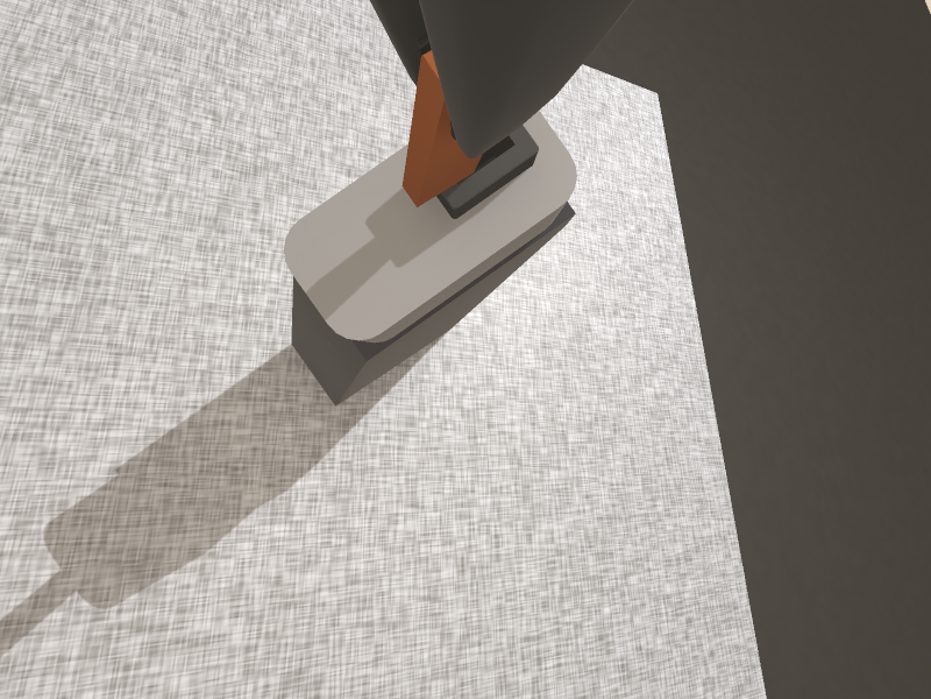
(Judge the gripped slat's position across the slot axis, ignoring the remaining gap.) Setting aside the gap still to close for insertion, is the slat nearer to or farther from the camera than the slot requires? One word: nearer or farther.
nearer
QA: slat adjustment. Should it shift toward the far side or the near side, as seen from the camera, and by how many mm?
Far side, 7.6 mm
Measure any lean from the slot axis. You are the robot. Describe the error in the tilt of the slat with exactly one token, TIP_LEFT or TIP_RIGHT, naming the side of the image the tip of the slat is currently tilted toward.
TIP_LEFT
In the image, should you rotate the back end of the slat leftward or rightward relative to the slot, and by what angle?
Leftward, 11.0°
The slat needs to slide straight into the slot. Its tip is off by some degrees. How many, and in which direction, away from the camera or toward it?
2.8 degrees, toward the camera.
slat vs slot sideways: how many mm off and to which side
10.5 mm, left
